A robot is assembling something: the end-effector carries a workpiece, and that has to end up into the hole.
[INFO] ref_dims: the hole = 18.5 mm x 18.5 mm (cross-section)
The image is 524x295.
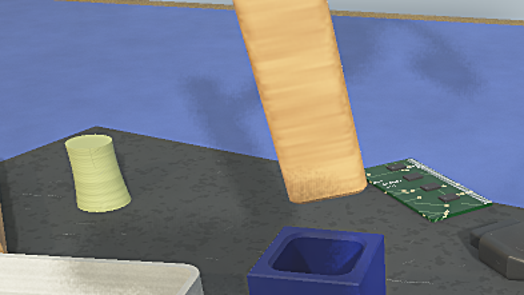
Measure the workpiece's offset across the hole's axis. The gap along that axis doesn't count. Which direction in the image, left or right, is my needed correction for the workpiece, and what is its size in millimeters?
Left, 3.4 mm
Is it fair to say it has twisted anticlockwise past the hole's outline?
Yes
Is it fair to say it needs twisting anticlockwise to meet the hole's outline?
No
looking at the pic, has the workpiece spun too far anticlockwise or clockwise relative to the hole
anticlockwise
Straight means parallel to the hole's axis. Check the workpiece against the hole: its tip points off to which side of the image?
Right
